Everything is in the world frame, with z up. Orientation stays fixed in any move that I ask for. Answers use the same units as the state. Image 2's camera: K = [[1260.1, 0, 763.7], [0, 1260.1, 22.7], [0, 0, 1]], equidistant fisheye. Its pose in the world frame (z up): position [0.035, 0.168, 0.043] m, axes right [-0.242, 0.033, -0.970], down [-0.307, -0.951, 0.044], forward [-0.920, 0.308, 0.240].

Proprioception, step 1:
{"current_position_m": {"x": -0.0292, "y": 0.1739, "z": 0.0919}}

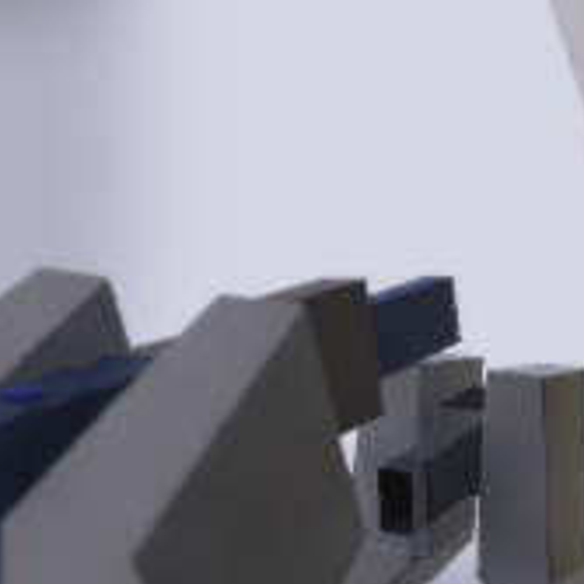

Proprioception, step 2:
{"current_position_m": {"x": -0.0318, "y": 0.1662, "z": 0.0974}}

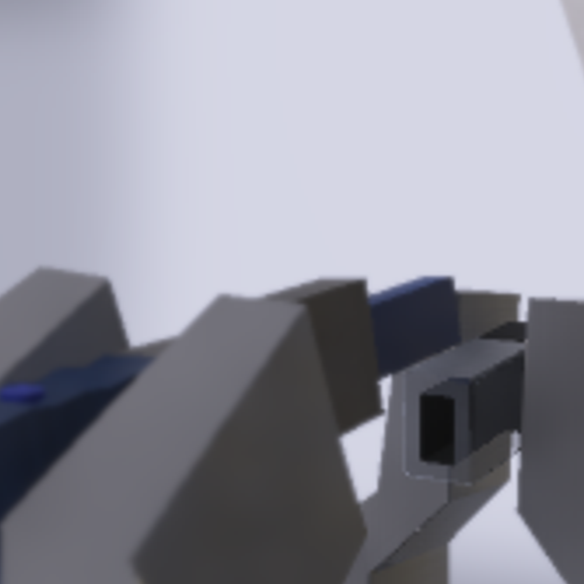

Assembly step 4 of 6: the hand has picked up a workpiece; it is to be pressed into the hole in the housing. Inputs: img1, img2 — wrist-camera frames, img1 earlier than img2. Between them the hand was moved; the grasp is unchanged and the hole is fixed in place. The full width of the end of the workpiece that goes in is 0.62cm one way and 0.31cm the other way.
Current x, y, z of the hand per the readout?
{"x": -0.0318, "y": 0.1662, "z": 0.0974}
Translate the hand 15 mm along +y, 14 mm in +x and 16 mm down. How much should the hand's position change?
{"x": 0.0140, "y": 0.0150, "z": -0.0160}
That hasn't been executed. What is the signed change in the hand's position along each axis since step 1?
{"x": -0.0026, "y": -0.0077, "z": 0.0055}
